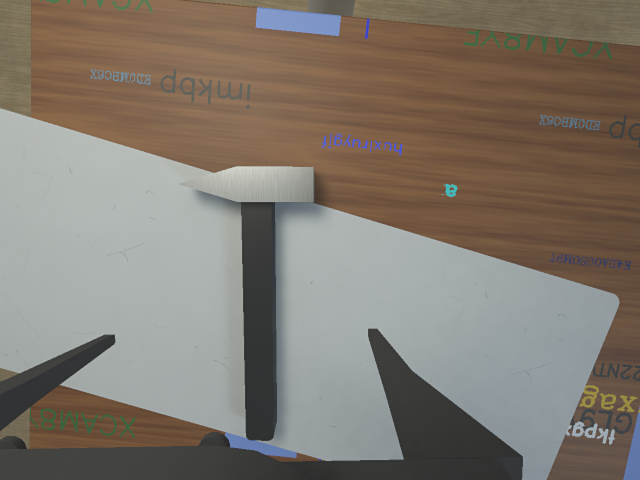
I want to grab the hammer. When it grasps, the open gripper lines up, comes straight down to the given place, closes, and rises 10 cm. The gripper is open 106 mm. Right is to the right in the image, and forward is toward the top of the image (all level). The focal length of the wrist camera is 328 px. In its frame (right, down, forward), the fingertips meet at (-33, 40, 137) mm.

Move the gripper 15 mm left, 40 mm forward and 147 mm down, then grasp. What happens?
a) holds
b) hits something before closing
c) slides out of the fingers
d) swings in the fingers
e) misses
a

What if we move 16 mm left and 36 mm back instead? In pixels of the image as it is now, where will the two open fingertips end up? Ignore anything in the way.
(83, 417) and (328, 412)

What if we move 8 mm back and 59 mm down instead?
(178, 310) and (354, 306)
